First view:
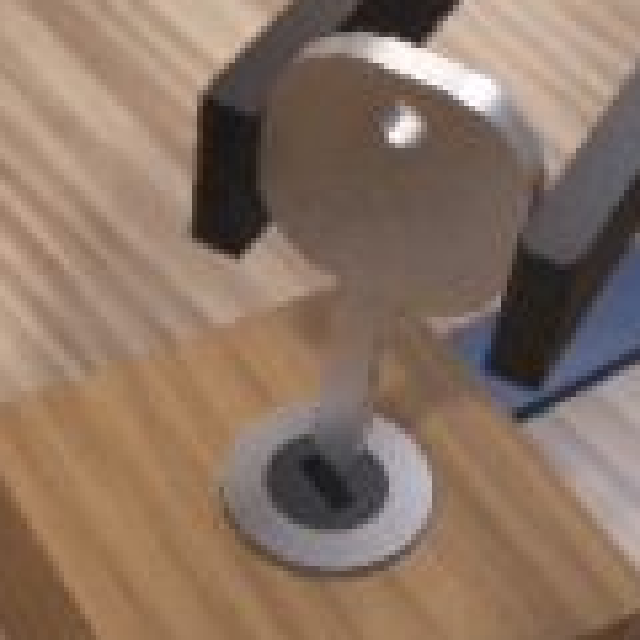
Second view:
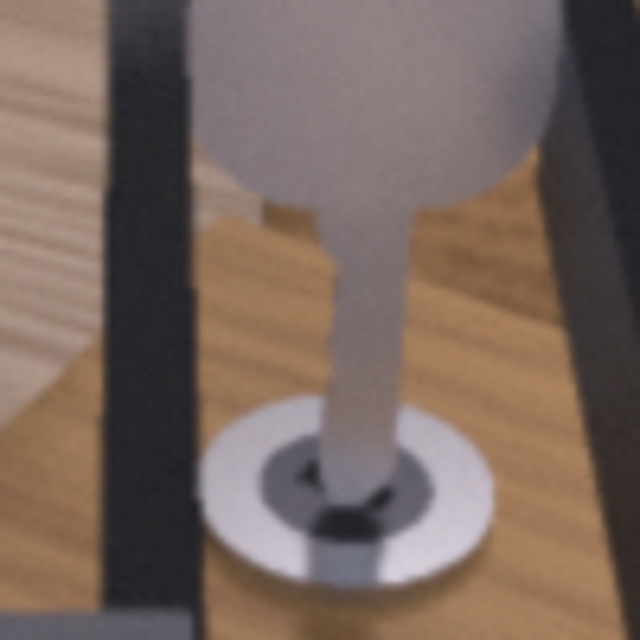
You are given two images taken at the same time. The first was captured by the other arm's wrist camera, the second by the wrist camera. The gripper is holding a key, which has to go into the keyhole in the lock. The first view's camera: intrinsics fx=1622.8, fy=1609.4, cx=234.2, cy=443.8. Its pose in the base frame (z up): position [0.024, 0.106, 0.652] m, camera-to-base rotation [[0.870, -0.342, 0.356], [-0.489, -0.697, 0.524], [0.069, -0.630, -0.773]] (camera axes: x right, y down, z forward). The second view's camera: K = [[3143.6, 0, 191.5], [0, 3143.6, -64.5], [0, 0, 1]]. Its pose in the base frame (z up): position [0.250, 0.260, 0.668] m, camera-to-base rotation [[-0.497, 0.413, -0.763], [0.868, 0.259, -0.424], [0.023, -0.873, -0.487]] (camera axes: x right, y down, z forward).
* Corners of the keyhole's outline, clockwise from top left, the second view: [311, 459], [399, 492], [381, 513], [293, 480]
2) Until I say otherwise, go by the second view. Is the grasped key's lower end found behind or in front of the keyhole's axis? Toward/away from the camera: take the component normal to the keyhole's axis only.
In front
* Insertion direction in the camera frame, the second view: [-0.02, 0.87, 0.49]
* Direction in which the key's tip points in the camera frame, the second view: [-0.02, 0.87, 0.49]
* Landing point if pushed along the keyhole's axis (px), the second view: [343, 507]
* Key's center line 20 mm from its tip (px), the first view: [368, 324]
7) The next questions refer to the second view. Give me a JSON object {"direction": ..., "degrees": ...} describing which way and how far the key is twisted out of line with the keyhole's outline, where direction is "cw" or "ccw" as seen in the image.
{"direction": "ccw", "degrees": 31}
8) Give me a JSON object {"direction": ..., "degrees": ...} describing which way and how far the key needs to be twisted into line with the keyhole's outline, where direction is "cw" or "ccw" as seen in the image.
{"direction": "cw", "degrees": 31}
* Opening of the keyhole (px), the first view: [326, 481]
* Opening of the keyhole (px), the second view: [346, 486]
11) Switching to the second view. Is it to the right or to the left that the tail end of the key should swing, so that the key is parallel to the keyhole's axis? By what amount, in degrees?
0 degrees
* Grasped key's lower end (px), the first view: [341, 460]
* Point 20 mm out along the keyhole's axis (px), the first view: [351, 347]
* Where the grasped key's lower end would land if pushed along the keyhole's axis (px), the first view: [340, 467]
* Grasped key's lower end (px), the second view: [344, 495]
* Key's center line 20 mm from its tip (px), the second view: [358, 262]
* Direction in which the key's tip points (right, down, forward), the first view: [-0.07, 0.63, 0.77]
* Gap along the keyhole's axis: 1 mm
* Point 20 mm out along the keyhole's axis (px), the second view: [359, 256]
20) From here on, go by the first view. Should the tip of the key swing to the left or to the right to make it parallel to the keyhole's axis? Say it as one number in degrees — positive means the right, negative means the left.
0
